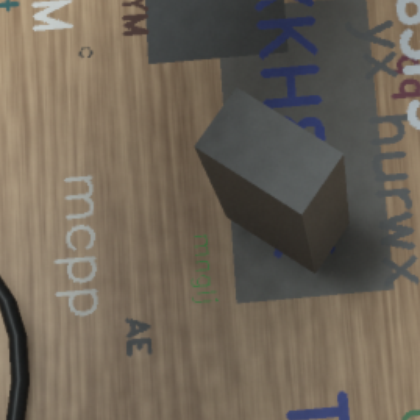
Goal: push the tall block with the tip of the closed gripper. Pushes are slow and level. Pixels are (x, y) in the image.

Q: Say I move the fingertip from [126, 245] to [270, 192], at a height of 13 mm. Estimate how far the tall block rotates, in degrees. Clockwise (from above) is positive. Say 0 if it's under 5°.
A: 33
